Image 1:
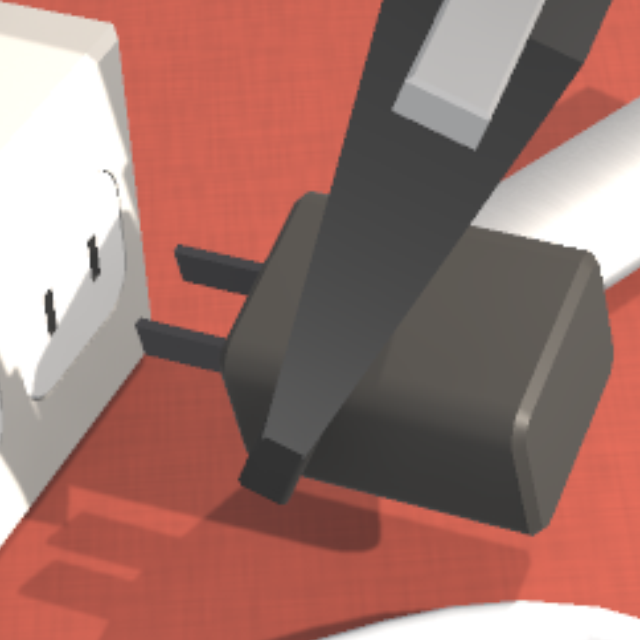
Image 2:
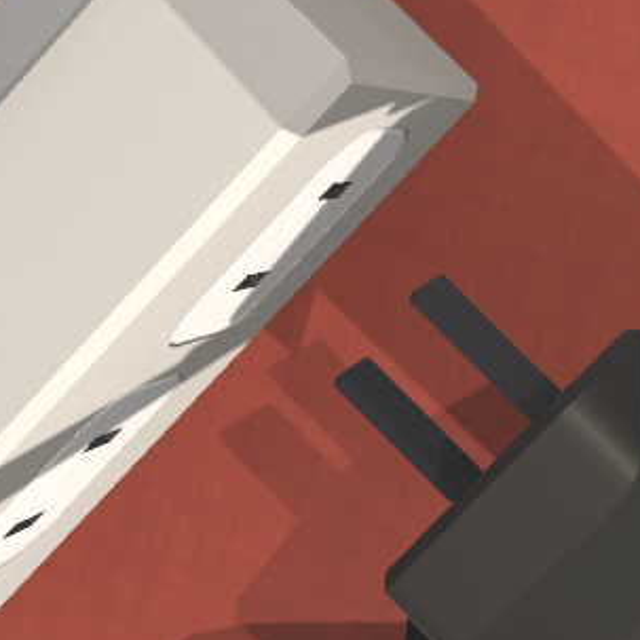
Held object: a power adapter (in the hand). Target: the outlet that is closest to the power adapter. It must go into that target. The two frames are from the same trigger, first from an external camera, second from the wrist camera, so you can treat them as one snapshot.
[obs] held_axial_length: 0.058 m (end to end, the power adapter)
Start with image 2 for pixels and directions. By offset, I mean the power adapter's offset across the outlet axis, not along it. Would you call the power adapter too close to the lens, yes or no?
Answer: Yes
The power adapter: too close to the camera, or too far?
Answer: Too close
